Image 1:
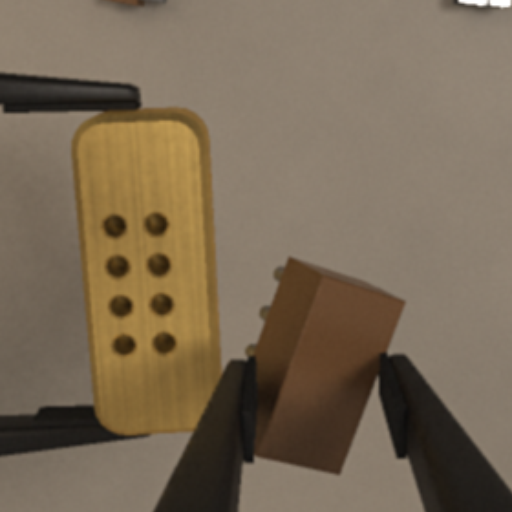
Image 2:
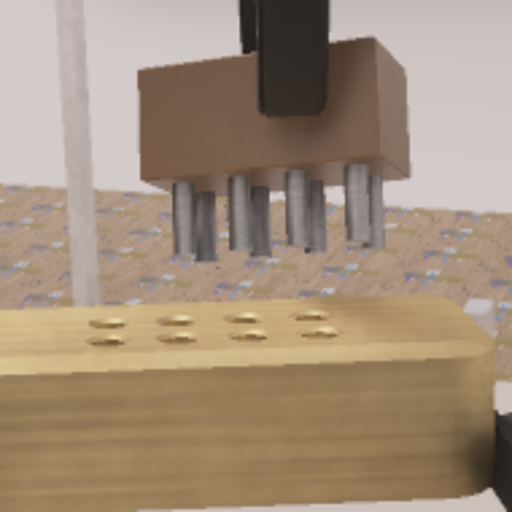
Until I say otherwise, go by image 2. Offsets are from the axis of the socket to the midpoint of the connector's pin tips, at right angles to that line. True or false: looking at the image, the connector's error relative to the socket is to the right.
True

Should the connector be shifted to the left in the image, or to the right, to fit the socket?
It should be shifted to the left.

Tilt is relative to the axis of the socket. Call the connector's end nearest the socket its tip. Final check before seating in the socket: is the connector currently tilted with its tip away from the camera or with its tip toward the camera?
It is tilted with its tip 19° toward the camera.

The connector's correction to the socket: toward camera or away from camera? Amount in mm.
Toward camera, 27.2 mm.

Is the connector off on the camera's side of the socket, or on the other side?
the other side

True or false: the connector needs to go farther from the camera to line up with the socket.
False
